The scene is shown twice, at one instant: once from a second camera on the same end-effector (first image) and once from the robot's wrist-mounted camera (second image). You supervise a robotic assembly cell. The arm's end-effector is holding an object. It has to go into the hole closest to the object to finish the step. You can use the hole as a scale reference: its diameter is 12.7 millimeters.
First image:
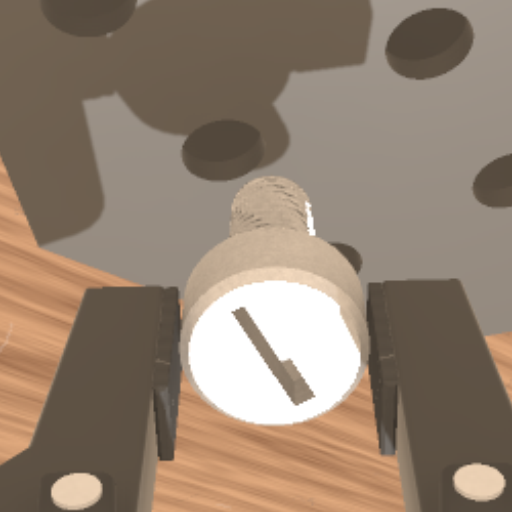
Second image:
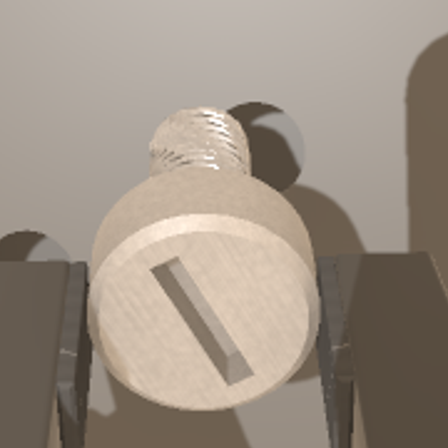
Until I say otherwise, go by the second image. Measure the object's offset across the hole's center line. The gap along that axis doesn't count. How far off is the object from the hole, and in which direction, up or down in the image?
1.5 mm up

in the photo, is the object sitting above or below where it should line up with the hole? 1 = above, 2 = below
1

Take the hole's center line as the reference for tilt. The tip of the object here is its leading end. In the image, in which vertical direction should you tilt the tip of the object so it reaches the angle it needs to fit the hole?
Down

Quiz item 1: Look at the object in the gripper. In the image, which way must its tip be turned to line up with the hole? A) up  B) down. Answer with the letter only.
B

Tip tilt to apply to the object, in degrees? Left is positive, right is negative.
-7°

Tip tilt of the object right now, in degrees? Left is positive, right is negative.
+7°

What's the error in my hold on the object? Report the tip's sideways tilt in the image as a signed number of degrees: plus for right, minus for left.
-7°

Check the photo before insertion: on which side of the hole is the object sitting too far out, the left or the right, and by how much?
The left, 5.6 mm
